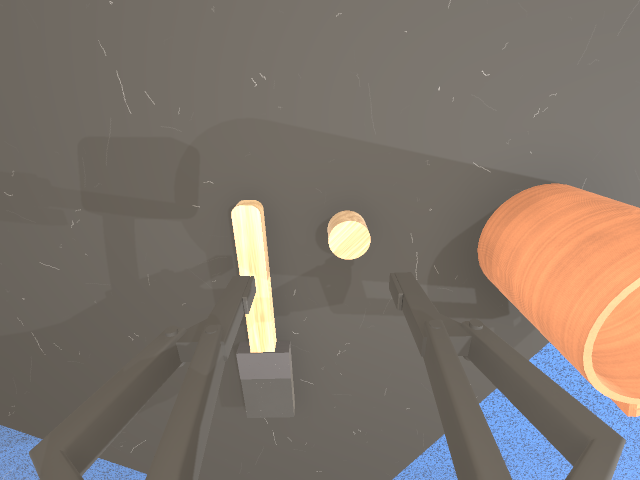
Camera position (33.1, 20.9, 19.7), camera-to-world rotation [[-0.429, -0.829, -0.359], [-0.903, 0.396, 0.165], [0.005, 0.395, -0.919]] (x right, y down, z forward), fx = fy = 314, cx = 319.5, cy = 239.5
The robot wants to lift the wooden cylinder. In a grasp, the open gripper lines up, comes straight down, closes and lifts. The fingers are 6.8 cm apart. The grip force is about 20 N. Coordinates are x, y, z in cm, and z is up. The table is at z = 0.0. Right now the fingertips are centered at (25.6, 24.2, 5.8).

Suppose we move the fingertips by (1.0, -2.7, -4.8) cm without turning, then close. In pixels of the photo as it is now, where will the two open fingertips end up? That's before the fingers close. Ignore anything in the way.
(299, 214) and (408, 211)

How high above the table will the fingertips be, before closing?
1.1 cm

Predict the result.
A finger catches its edge, and pushes it aside.
